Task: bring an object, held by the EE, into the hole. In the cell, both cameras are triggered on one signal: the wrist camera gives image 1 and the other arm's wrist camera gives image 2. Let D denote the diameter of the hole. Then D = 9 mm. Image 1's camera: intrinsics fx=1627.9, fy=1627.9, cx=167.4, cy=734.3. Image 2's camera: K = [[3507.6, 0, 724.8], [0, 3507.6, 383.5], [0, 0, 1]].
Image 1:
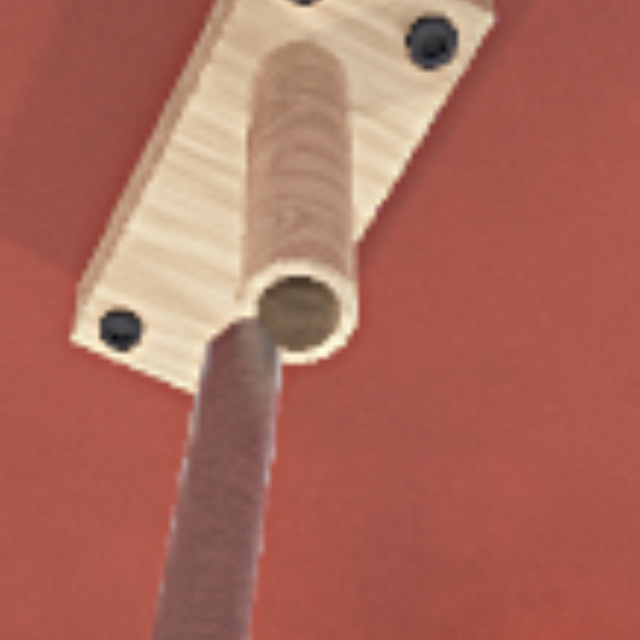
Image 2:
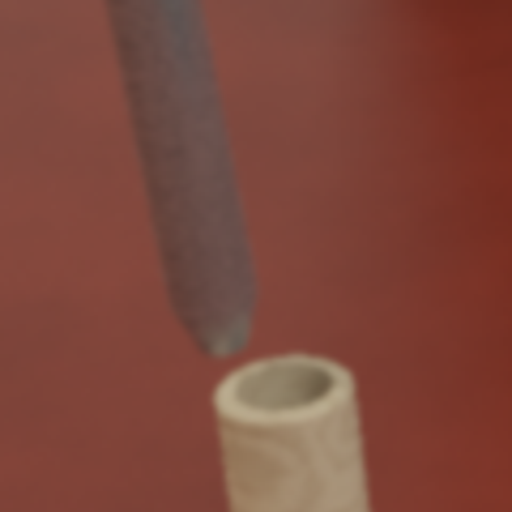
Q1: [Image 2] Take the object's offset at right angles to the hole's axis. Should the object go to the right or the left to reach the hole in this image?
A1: The right
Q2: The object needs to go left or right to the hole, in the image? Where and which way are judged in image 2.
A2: Right
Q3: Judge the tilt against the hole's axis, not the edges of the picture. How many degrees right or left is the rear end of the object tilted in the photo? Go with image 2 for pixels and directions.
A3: 3° left.
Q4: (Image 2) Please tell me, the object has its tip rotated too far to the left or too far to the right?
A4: Too far to the right.
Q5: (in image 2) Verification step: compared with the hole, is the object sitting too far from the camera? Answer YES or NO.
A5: YES
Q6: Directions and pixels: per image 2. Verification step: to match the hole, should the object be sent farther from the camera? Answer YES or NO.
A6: NO
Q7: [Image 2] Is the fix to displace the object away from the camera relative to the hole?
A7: No
